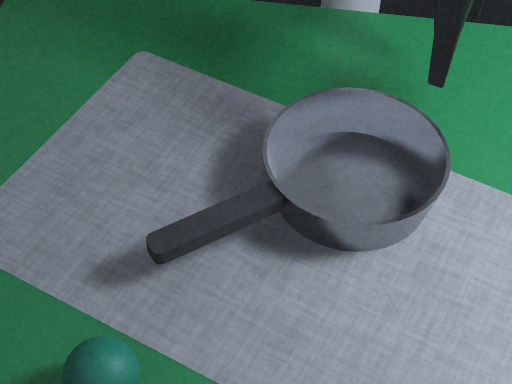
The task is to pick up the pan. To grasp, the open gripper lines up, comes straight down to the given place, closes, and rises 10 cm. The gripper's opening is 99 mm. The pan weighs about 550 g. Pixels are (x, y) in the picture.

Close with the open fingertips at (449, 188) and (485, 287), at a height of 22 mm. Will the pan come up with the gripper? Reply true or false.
false
